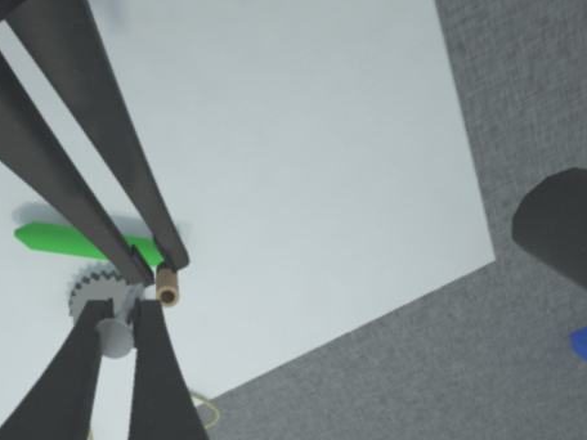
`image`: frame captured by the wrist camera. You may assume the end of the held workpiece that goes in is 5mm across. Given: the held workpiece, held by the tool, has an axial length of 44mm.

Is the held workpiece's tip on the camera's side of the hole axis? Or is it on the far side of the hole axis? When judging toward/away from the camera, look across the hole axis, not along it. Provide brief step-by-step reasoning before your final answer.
Tip at (141,284), hole at (167,296)
Gap along the axis ≈ 0.4 mm
Pushed straight in, it lands at (141,283)
Its miss has a component of 12.7 px towards the camera
Scale that way ≈ 2.6 px/mm
Offset = 12.7 / 2.6 = 4.9 mm
Answer: camera's side
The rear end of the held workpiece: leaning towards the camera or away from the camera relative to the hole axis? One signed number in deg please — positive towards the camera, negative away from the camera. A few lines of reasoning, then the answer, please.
Tip at (141,284)
30 mm back along its center line: (123,318)
If it were straight, that would be at (137,327)
The difference has a component of 8.5 px towards the camera
At about 3.05 px/mm, that's 8.5 / 3.05 = 2.8 mm
Its rear end leans asin(2.8 / 30) = 5° that way, so its tip points away from the camera
Answer: +5
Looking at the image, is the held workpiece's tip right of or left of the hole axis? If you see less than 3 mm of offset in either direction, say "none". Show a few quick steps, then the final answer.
Tip at (141,284), hole at (167,296)
Gap along the axis ≈ 0.4 mm
Pushed straight in, it lands at (141,283)
Its miss has a component of 26.4 px left
Scale that way ≈ 2.88 px/mm
Offset = 26.4 / 2.88 = 9.2 mm
Answer: left
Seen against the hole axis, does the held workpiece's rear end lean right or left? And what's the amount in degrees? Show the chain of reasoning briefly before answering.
Tip at (141,284)
30 mm back along its center line: (123,318)
If it were straight, that would be at (137,327)
The difference has a component of 14.0 px left
At about 3.5 px/mm, that's 14.0 / 3.5 = 4.0 mm
Its rear end leans asin(4.0 / 30) = 8° that way, so its tip points right
Answer: left, 8°
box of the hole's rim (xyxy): [159, 290, 175, 303]
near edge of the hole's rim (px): (167,290)
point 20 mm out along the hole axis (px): (168,325)
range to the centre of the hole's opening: 16.4 cm
